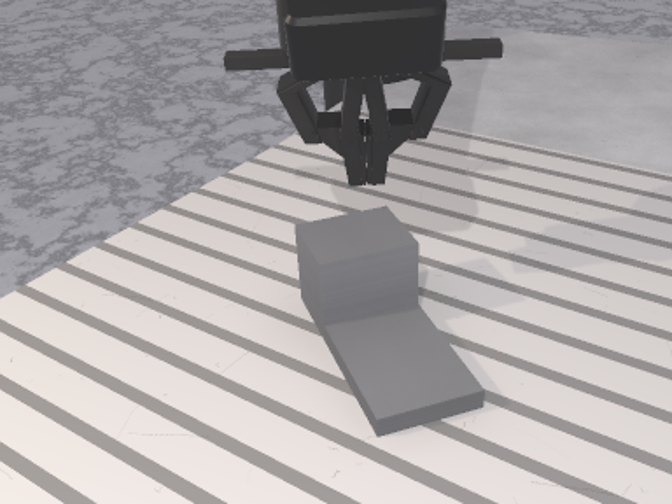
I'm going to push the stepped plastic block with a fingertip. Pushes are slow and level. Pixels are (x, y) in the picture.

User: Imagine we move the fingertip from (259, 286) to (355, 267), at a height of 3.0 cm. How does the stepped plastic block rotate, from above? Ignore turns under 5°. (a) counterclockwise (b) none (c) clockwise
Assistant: c
